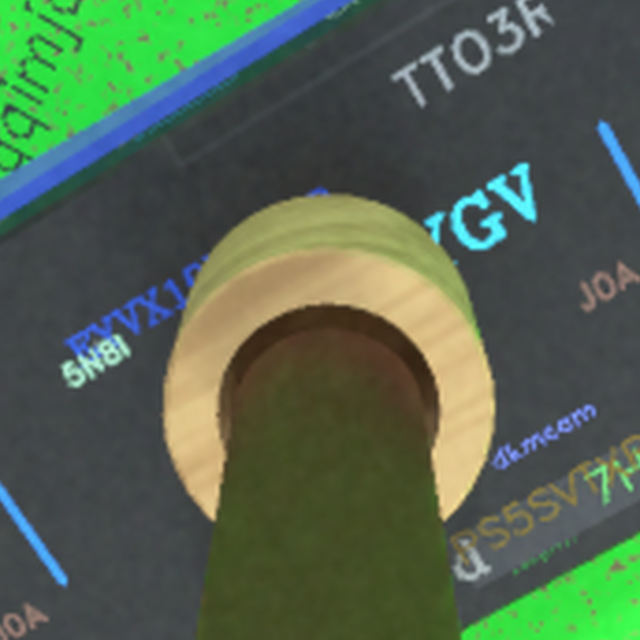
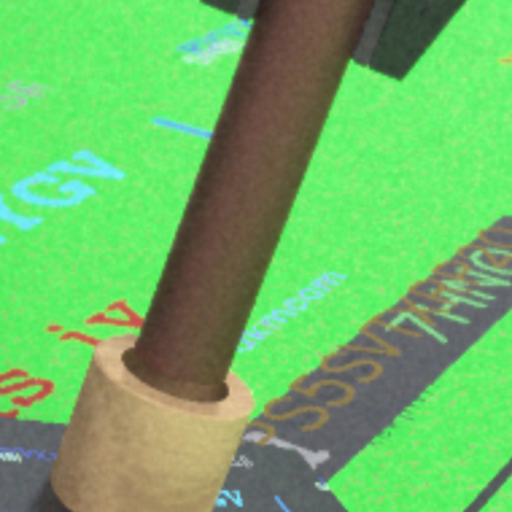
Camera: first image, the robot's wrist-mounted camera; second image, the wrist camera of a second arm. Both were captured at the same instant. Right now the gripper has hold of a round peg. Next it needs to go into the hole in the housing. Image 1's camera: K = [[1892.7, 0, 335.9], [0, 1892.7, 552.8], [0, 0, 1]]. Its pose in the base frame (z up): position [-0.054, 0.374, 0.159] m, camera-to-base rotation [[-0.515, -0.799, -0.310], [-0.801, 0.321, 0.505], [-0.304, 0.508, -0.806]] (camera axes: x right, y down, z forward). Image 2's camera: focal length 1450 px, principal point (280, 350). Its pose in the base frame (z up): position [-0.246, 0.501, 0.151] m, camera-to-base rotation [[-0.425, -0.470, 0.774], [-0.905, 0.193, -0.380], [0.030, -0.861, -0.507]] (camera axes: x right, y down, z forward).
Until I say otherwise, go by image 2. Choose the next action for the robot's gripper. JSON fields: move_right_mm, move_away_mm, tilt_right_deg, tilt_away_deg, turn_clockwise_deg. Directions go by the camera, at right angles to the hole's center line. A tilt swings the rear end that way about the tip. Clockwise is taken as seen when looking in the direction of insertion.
{"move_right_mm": 0.0, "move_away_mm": 0.0, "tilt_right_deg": 0, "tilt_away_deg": 0, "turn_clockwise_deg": 0}
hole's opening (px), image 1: (328, 413)
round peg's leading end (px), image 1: (328, 422)
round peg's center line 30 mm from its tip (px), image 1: (328, 584)
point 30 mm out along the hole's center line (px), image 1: (328, 570)
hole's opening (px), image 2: (175, 373)
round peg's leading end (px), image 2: (180, 360)
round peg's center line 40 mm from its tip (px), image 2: (283, 87)
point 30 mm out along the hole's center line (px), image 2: (251, 174)
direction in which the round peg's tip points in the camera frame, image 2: [-0.35, 0.87, 0.34]
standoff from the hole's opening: 2 mm
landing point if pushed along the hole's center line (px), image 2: (175, 373)
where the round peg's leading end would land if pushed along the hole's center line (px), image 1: (328, 413)
